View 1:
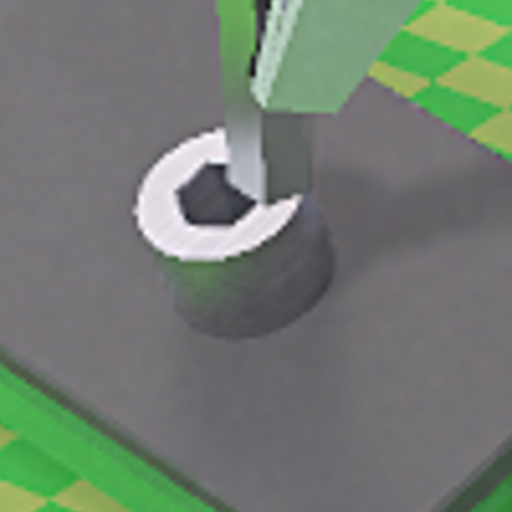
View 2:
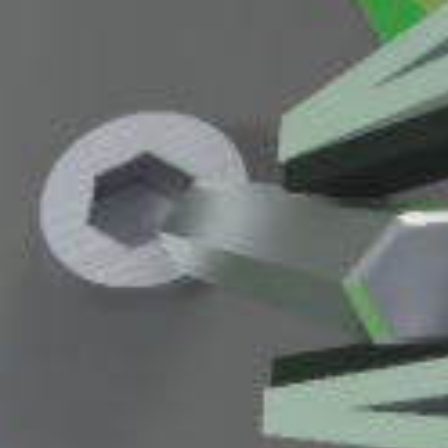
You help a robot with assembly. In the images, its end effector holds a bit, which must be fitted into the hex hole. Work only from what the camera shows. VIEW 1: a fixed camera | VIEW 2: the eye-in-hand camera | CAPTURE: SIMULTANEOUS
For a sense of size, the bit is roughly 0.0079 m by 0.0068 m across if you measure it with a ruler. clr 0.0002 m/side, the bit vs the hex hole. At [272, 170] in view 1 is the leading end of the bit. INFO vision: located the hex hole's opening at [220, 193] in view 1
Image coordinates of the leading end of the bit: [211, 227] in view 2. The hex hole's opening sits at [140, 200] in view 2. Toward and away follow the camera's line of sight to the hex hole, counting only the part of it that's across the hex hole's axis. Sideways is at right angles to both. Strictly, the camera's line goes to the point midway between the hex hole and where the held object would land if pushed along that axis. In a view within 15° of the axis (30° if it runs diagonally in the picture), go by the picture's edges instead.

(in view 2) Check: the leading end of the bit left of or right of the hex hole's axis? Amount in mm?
5.7 mm right
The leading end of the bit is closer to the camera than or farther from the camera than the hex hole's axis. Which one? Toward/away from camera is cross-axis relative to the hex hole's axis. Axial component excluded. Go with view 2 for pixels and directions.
Closer
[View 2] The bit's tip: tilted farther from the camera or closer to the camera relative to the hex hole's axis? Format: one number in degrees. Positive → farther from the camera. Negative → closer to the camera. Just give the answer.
15
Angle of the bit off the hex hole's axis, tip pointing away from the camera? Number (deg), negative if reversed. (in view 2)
15
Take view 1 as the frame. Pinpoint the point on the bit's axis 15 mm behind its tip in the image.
[267, 84]
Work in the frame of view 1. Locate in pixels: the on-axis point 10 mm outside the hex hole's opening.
[188, 115]
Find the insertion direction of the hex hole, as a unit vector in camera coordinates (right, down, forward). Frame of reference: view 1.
[0.30, 0.71, 0.63]
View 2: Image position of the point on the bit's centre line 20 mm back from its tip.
[302, 248]
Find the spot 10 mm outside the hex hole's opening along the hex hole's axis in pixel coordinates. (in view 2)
[155, 164]
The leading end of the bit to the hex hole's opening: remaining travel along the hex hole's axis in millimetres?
3.7 mm
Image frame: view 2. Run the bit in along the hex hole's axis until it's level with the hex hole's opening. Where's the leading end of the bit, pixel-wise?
[204, 238]
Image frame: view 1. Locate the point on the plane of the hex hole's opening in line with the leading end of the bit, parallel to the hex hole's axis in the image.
[283, 198]
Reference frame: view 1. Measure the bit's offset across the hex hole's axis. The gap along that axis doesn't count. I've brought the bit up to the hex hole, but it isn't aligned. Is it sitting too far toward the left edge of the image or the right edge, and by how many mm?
The right edge, 4.8 mm
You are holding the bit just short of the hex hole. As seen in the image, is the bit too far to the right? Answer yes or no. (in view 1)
Yes
